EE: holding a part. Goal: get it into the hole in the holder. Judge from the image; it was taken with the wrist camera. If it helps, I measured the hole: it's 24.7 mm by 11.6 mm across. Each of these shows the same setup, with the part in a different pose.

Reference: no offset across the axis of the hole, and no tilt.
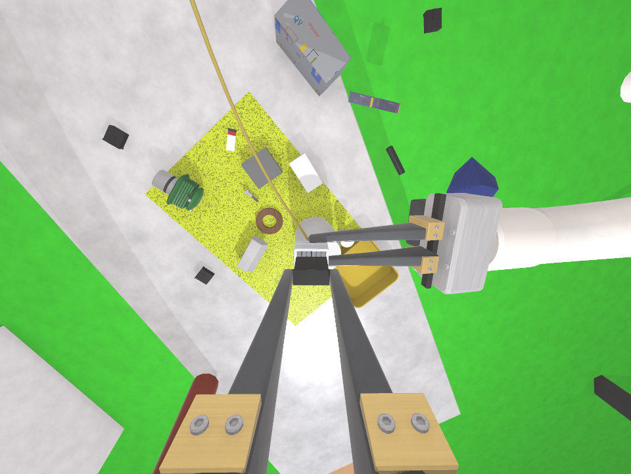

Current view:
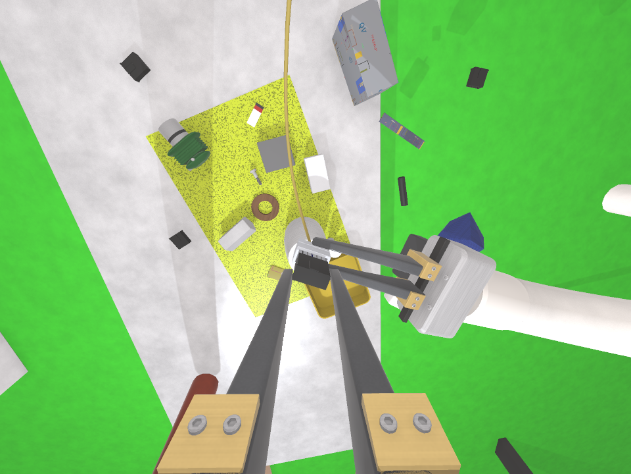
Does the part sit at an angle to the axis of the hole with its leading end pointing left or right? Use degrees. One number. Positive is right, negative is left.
0

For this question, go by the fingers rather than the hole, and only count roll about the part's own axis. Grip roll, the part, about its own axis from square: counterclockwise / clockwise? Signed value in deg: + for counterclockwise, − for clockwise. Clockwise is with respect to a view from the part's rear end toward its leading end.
-19

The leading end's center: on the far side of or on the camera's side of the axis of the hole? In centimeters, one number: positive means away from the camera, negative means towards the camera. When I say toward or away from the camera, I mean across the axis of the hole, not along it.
-0.02

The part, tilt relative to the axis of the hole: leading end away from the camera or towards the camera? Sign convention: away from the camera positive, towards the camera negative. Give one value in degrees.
0
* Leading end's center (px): (311, 262)
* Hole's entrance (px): (311, 260)

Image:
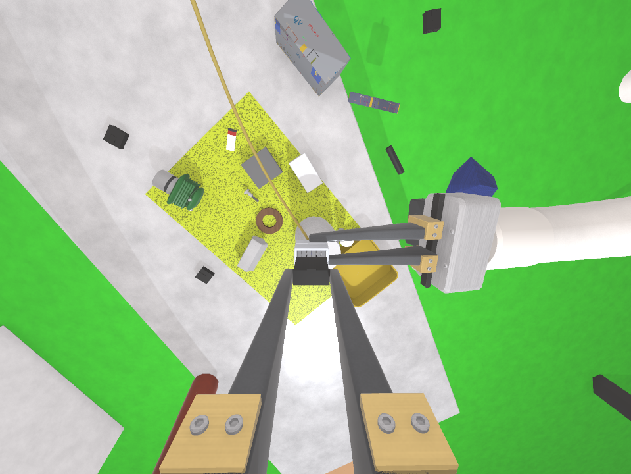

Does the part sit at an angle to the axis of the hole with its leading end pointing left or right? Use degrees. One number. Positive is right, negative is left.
0

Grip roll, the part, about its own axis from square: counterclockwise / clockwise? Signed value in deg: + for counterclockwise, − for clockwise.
0

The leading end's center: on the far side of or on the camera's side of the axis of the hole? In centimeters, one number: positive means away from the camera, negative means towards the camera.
0.00

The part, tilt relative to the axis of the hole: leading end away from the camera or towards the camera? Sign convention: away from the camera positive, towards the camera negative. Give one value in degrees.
0
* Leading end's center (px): (311, 262)
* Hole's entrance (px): (311, 257)

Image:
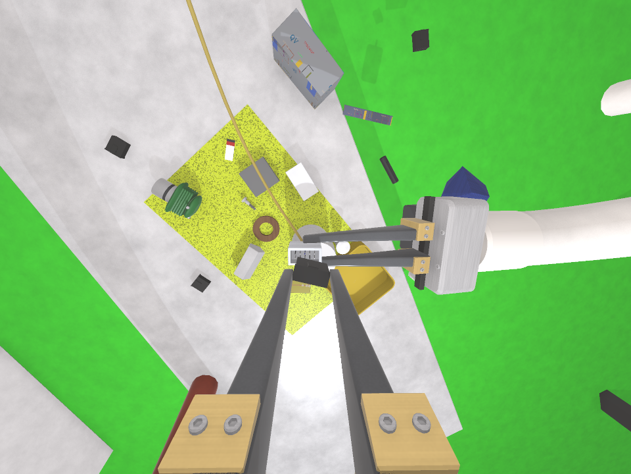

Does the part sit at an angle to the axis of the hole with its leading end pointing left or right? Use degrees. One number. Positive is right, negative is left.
0

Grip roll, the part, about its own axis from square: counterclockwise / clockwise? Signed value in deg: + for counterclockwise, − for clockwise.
-14

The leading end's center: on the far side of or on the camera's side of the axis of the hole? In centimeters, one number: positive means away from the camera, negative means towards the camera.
0.27

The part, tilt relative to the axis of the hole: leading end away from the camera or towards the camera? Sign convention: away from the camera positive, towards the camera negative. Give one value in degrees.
6
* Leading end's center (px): (310, 266)
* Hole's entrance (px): (304, 256)

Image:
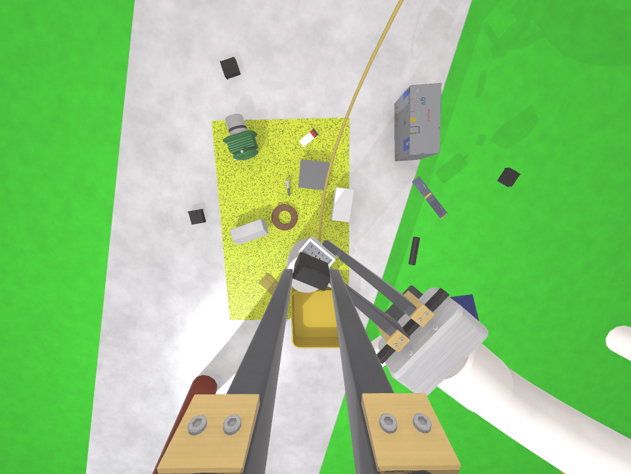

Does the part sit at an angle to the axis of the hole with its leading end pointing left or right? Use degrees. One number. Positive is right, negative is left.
-5

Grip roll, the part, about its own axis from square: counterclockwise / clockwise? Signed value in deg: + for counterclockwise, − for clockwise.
-24

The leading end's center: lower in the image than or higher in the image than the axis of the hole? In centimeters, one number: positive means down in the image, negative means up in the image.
0.34

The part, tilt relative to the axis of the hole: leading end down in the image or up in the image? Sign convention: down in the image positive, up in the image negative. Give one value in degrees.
-11
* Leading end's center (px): (311, 262)
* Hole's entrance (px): (316, 255)

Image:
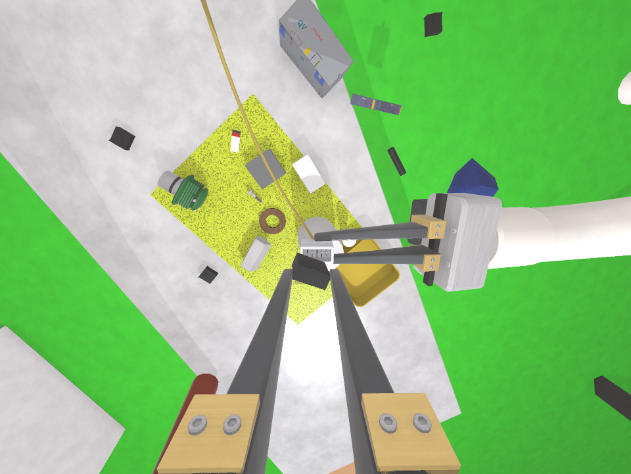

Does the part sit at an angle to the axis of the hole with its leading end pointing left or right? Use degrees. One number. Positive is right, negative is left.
-6

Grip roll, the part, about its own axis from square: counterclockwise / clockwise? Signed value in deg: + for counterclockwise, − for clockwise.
-23

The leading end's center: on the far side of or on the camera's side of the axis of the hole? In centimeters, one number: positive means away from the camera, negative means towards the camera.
-0.01

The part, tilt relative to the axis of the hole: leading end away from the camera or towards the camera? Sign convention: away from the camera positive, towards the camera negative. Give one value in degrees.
1
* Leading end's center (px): (308, 263)
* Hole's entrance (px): (317, 255)
